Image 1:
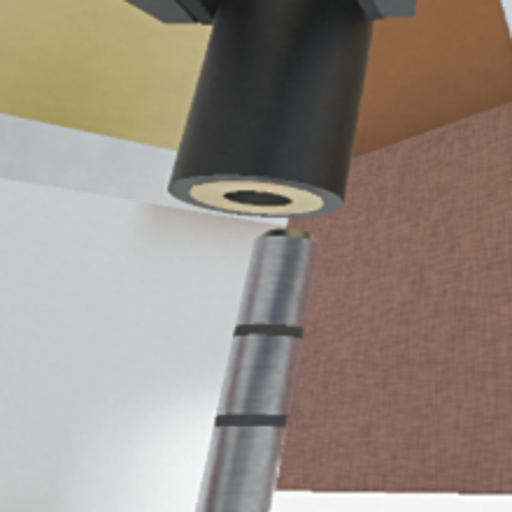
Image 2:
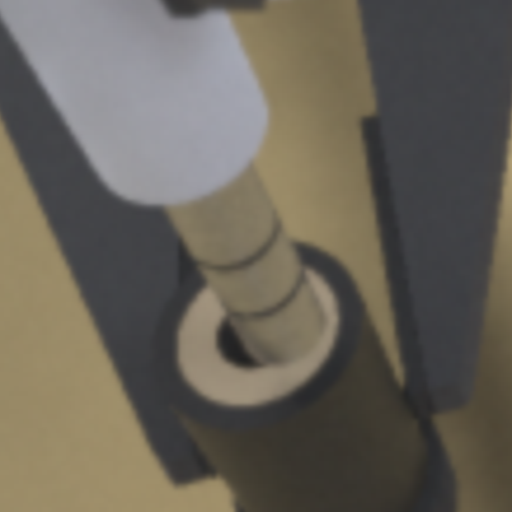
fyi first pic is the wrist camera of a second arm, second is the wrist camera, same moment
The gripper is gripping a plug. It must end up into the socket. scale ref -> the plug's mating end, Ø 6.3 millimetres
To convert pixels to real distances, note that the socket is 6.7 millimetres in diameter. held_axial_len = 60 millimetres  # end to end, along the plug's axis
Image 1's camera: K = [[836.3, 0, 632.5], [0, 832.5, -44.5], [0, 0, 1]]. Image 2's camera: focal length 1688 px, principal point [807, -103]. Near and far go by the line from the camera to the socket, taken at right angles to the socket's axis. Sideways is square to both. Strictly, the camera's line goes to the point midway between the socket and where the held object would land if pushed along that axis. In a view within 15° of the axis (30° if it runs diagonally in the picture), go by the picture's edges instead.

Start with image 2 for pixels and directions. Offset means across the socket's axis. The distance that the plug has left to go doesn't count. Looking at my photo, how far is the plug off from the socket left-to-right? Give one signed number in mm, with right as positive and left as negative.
+2 mm
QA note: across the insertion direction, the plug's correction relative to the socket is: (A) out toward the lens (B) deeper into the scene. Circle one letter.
B
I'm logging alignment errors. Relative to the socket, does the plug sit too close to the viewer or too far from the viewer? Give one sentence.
It sits too close to the viewer.
